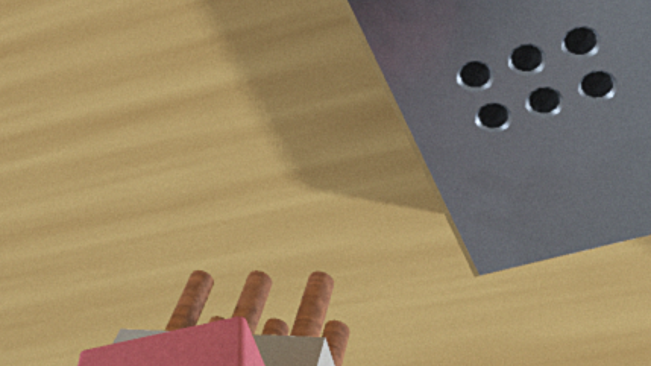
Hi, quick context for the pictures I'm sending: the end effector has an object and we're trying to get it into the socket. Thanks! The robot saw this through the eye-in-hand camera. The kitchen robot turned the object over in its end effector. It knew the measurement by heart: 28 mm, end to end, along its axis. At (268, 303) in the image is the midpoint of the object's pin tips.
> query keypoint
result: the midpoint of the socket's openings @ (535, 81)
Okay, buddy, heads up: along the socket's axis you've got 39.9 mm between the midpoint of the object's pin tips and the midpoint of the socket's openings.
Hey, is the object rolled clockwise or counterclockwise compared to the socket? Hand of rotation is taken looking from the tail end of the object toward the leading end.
Clockwise

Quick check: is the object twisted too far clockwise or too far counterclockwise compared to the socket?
clockwise

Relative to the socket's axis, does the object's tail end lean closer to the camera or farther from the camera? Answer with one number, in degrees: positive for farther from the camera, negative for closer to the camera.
+3

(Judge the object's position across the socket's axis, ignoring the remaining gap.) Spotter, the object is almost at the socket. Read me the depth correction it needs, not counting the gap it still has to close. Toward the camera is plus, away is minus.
+8.4 mm

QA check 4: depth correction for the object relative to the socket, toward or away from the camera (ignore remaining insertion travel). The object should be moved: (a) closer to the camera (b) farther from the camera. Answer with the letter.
a

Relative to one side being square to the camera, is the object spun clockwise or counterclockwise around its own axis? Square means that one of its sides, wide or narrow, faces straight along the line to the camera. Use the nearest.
Counterclockwise

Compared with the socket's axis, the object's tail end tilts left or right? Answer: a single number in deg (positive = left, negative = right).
+9

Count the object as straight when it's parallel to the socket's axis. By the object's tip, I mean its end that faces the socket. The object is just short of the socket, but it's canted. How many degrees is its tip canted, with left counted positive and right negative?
-9°

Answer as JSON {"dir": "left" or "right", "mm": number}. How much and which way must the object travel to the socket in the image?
{"dir": "right", "mm": 36.7}

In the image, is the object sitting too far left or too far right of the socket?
Left

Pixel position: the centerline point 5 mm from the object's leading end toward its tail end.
(257, 335)

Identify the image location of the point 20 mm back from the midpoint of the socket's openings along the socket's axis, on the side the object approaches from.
(556, 158)

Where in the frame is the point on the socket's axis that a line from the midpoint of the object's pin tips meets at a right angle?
(583, 262)

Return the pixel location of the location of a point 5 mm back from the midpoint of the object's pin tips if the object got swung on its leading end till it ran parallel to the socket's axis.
(263, 334)
